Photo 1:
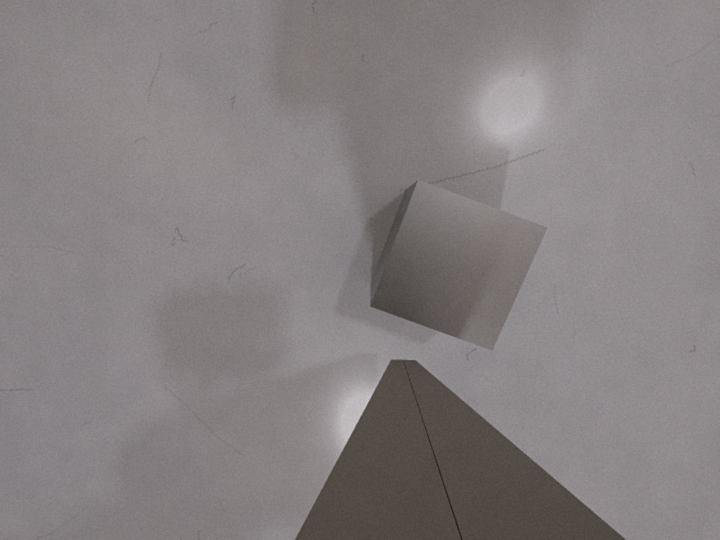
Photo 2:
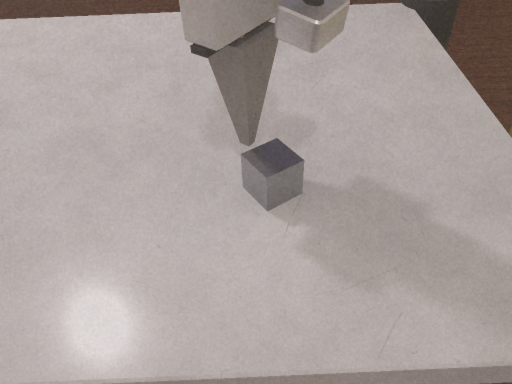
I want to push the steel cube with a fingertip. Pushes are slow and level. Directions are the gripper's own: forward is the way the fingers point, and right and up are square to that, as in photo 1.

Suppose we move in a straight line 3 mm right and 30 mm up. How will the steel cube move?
It slides, and turns clockwise by about 15° (seen from above).
